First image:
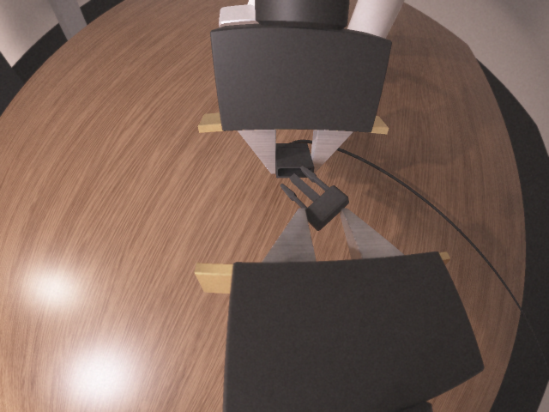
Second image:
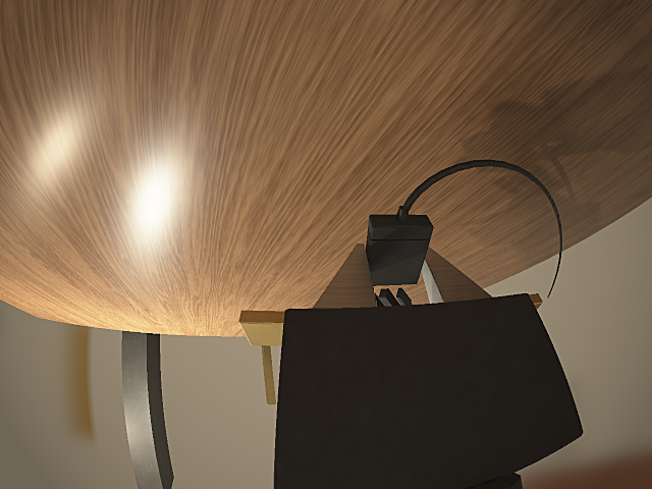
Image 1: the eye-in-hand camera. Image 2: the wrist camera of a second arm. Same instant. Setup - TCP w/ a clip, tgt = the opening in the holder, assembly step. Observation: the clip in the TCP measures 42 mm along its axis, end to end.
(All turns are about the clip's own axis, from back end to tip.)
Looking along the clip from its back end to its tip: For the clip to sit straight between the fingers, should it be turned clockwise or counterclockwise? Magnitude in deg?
Clockwise, 27 deg
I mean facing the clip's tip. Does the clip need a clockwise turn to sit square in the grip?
No
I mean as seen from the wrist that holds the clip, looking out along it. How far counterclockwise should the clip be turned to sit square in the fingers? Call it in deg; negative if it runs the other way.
-27
